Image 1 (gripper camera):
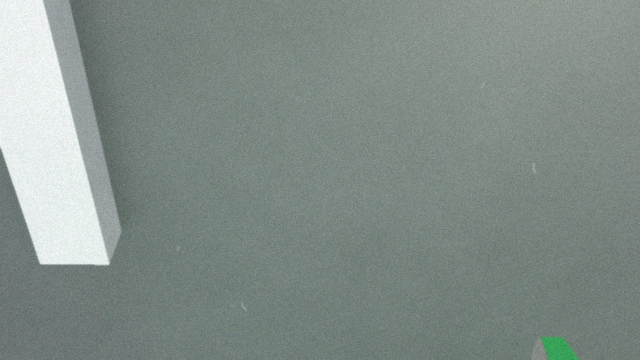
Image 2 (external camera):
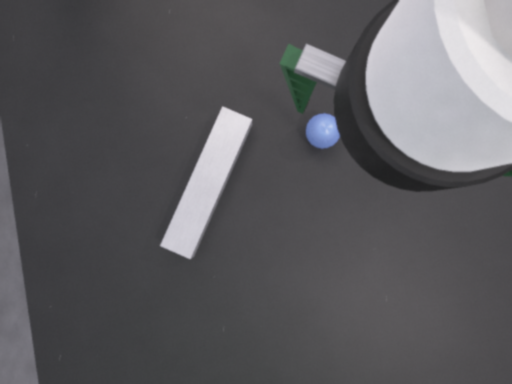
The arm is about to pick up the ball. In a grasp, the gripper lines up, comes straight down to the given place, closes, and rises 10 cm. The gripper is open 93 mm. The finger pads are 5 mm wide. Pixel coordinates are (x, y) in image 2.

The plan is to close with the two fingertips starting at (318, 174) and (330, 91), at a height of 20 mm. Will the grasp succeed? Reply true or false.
true
